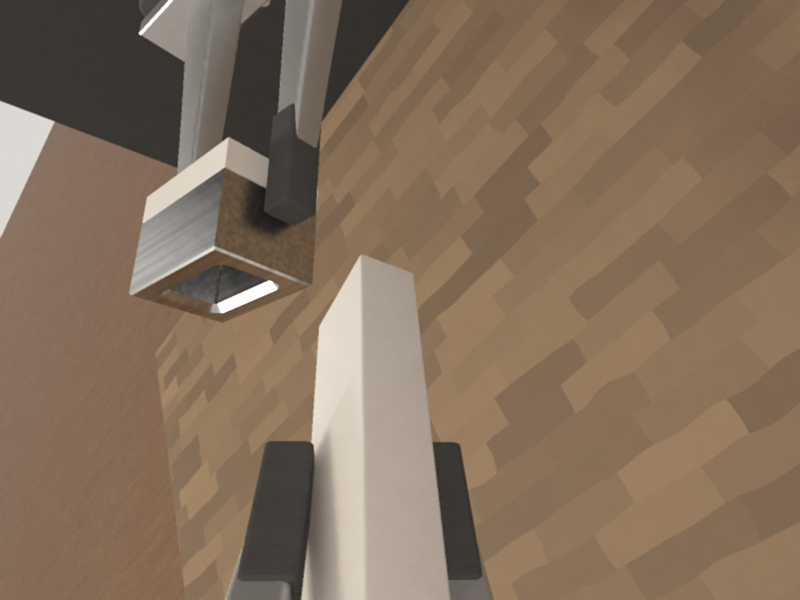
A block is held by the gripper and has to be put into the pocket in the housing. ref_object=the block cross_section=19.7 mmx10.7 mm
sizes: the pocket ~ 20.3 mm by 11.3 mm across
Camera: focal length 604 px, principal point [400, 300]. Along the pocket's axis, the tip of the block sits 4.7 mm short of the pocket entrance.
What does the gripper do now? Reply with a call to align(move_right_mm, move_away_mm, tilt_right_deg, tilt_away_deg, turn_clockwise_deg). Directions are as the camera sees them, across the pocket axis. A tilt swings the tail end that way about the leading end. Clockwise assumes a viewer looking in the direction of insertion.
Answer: align(-28.1, 12.7, 2, 26, 20)

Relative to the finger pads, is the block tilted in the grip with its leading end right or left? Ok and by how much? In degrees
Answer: left, 1.4°

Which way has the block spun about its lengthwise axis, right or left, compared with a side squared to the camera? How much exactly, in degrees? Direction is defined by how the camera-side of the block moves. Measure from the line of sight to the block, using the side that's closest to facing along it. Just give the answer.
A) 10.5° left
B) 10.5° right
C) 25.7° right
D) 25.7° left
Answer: C

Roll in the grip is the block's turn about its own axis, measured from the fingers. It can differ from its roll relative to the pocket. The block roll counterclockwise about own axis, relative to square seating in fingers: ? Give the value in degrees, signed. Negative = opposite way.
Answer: -24.3
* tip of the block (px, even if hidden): [364, 299]
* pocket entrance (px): [219, 291]
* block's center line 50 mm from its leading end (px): [368, 557]
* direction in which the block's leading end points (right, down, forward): [-0.05, -0.66, 0.75]
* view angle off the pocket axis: 67.5°
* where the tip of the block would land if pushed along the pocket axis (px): [365, 276]
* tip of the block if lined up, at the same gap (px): [216, 312]
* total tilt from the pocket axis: 26.4°
